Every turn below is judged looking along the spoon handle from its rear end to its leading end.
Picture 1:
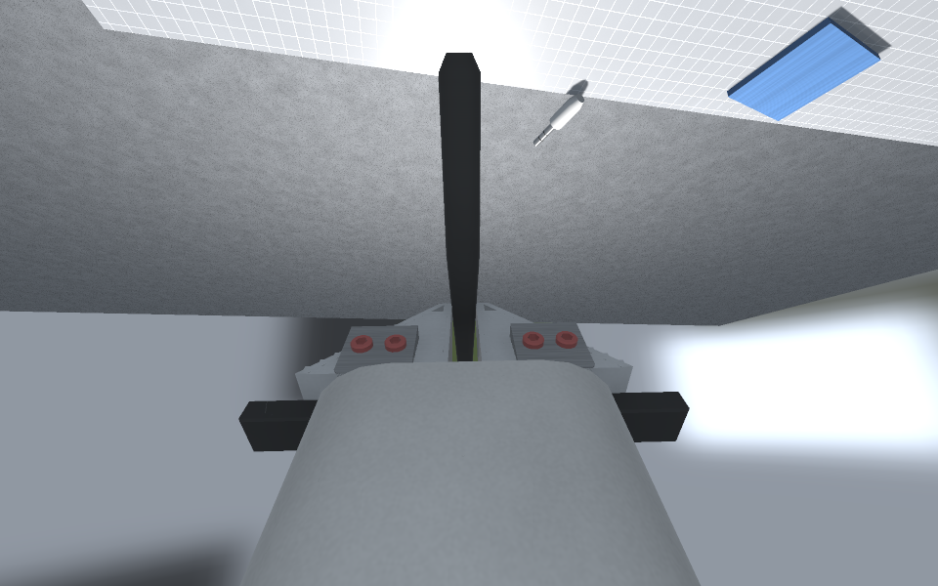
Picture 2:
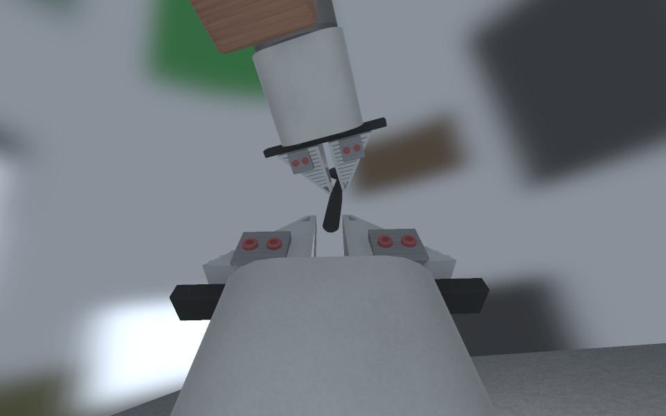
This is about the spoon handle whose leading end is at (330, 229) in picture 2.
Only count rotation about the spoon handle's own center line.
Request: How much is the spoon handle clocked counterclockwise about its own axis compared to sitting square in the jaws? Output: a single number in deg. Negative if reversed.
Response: 18

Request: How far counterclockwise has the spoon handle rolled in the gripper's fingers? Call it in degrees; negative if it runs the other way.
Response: 18
